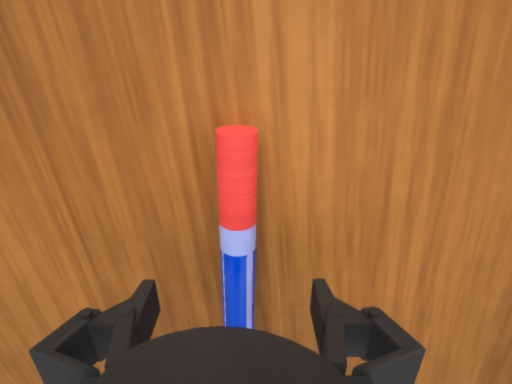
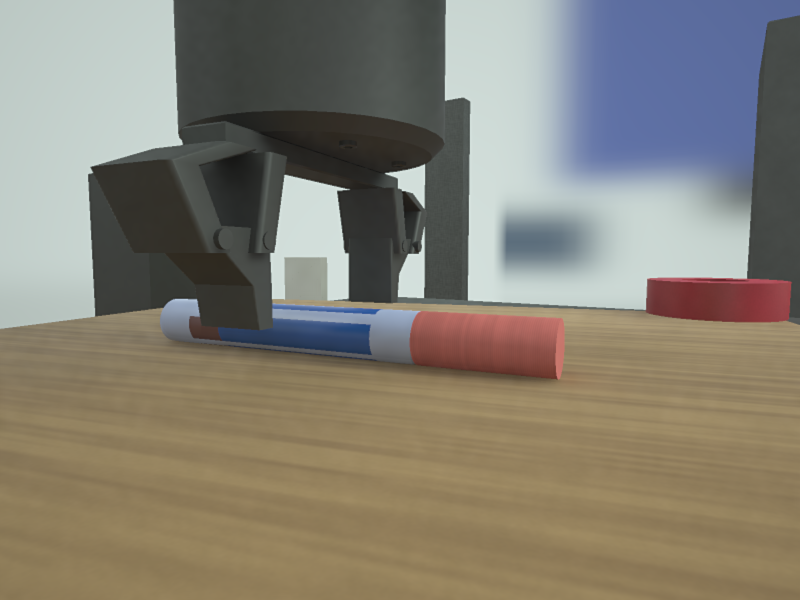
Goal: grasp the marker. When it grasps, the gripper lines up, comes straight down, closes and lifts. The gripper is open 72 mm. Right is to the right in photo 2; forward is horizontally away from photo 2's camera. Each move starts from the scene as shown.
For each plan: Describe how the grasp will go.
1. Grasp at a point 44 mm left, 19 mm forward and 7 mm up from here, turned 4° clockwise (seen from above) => The fingers miss it, and close on air.
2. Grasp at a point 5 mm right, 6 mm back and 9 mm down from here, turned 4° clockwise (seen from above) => It's held firmly, and lifts cleanly.
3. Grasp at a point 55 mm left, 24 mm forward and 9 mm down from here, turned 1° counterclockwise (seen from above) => It's held firmly, and lifts cleanly.
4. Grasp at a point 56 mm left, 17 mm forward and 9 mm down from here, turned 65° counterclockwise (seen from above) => It slips out as the fingers close.
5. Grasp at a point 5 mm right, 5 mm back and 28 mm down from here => A finger hits the table on the way in.
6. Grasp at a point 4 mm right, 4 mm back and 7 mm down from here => It's held firmly, and lifts cleanly.
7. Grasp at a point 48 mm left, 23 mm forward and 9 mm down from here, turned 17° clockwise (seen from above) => It's held firmly, and lifts cleanly.
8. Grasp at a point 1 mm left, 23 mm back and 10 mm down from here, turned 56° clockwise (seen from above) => A finger hits the marker on the way in.
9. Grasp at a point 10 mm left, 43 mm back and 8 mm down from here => A finger hits the marker on the way in.
